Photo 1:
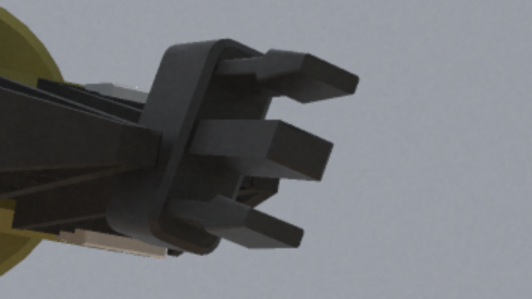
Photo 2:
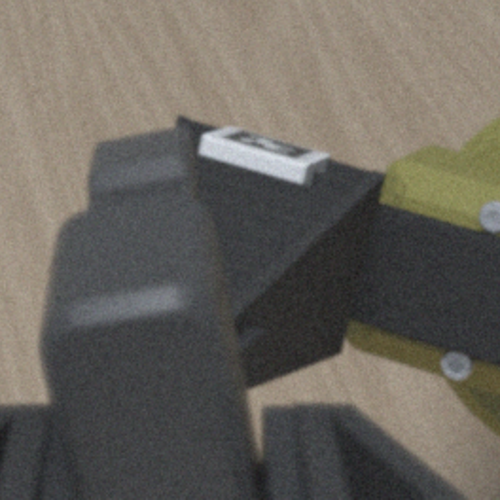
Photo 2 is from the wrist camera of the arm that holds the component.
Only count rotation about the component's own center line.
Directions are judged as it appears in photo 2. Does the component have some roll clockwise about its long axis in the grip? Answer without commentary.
no

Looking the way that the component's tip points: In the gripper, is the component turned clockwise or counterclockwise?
counterclockwise
